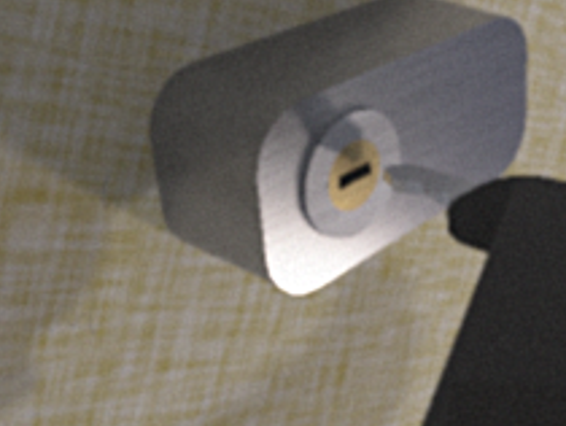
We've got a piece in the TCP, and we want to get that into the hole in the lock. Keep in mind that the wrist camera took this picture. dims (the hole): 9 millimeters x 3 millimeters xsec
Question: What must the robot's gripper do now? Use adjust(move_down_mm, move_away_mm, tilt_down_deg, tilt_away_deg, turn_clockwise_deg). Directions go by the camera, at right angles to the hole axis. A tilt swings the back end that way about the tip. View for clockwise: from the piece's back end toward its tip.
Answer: adjust(2.7, -4.1, 2, 2, -2)
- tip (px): (387,172)
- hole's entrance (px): (354,175)
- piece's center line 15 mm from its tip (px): (447,190)
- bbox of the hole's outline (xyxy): [337, 160, 371, 190]
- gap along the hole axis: 4 mm
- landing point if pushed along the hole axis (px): (372,167)
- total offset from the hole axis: 5 mm
